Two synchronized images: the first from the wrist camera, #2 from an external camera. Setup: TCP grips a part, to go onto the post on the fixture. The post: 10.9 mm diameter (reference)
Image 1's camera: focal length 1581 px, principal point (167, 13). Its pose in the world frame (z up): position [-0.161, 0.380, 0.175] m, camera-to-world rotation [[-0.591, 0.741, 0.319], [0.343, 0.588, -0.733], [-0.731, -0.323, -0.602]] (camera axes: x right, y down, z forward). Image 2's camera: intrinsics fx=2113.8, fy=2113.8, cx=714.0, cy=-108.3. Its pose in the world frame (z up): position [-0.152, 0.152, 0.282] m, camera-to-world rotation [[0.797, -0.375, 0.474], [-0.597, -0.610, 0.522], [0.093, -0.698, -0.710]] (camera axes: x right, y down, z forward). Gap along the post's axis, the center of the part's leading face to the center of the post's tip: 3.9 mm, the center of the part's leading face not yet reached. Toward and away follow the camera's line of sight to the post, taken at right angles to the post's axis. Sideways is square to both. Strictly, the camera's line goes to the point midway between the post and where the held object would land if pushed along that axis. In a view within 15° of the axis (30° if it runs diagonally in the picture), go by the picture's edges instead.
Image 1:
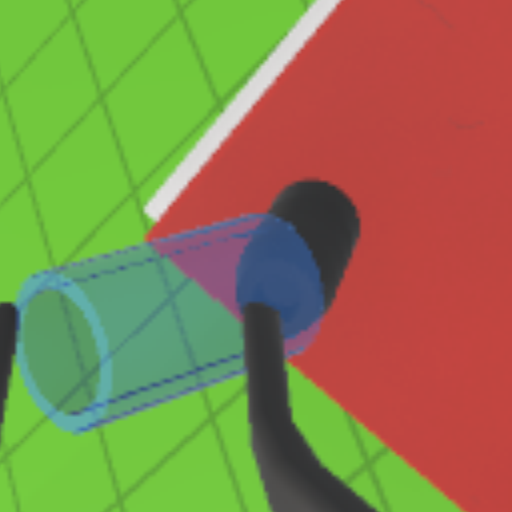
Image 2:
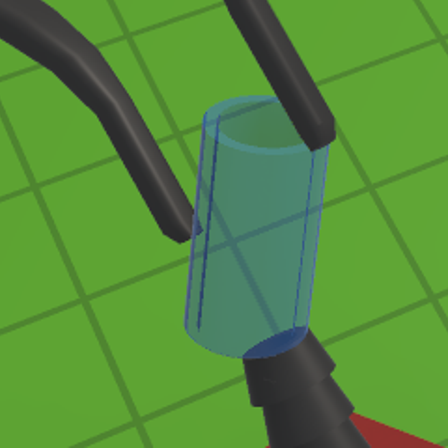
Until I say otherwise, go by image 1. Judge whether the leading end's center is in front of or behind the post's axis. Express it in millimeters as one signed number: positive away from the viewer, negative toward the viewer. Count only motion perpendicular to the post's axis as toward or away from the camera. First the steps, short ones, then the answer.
Image 1: leading end at (272, 283), post at (276, 299)
Image 2: leading end at (246, 325), post at (275, 342)
Let g be the gap along the axis, d the offset away from image 1's camera, and s the offset to the right in image 1
s ≈ -1.1 mm
In image 1 it looks -1.1 mm out along the axis: 0.42 g + 0.91 d + 0.01 s = -1.1
In image 2 it looks 3.3 mm out along the axis: 0.98 g + 0.1 d + 0.2 s = 3.3
Solving: g = 3.9 mm, d = -3.0 mm
=> -3.0

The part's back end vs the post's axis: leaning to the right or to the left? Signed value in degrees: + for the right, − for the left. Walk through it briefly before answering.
Leading end at (272, 283)
20 mm back along its center line: (118, 333)
If it were straight, that would be at (229, 367)
The difference has a component of 116.3 px to the left
At about 11.2 px/mm, that's 116.3 / 11.2 = 10.4 mm
Its back end leans asin(10.4 / 20) = 31° that way, so its leading end points to the right
=> -31

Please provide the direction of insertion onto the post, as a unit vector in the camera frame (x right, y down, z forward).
[0.25, -0.21, 0.95]

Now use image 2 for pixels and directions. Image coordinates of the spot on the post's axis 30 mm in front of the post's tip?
(175, 114)

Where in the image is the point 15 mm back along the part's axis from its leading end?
(257, 214)

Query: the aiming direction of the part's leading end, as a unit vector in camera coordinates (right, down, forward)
[-0.17, 0.93, 0.34]

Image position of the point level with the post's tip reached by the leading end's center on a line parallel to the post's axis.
(259, 355)

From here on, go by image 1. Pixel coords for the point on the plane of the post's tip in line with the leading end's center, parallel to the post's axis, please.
(279, 269)

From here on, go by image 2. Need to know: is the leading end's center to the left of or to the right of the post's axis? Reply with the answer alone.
Left

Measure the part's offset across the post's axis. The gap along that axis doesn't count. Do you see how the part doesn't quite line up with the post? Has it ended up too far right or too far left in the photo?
It's ended up too far left.
